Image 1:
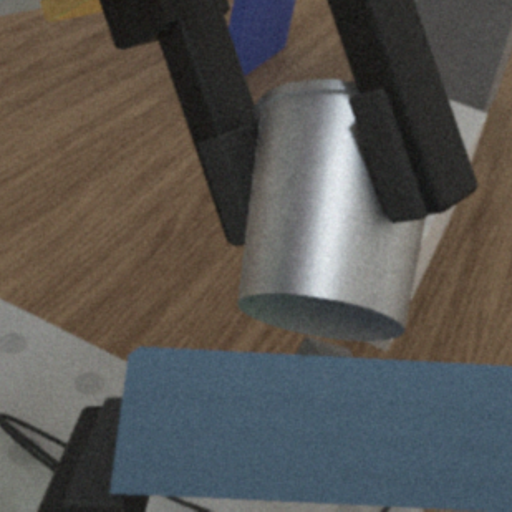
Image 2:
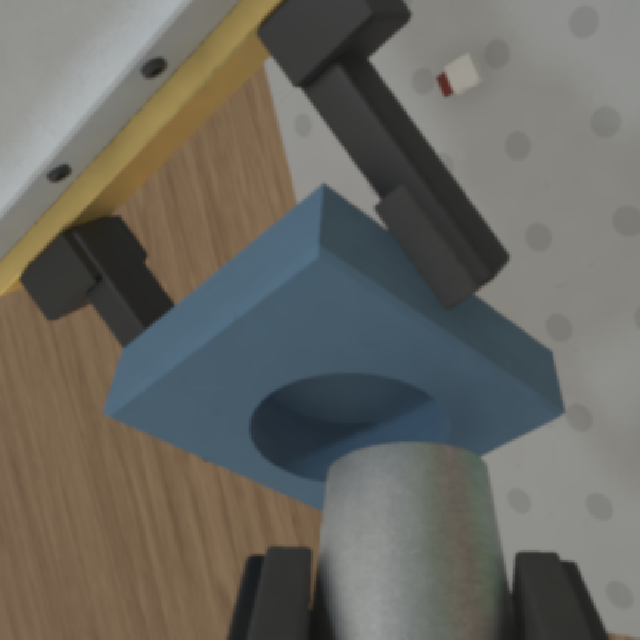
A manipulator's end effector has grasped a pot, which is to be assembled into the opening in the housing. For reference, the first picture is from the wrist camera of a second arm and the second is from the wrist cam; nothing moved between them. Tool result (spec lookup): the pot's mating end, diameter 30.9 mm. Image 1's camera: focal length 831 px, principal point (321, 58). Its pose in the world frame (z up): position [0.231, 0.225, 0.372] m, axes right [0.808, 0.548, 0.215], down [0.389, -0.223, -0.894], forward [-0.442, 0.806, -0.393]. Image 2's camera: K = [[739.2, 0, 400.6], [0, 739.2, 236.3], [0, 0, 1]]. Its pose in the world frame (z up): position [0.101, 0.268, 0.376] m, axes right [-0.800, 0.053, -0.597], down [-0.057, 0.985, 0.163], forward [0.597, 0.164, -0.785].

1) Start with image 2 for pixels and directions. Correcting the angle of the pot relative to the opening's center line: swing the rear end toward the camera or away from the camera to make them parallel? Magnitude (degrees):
9° toward
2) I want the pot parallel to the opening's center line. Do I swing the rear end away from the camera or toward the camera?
Toward
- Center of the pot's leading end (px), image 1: (320, 318)
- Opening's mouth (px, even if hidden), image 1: (369, 373)
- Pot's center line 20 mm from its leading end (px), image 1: (336, 215)
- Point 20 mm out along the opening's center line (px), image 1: (371, 254)
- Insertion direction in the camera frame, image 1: [-0.05, 0.92, -0.39]
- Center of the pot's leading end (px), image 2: (408, 473)
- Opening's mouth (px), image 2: (350, 433)
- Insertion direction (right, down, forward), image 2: [-0.02, -0.68, 0.73]
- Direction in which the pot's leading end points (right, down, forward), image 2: [-0.02, -0.79, 0.61]
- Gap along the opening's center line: 0.9 cm
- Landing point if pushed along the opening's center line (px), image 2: (406, 432)
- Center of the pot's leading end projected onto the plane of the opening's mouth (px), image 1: (318, 372)
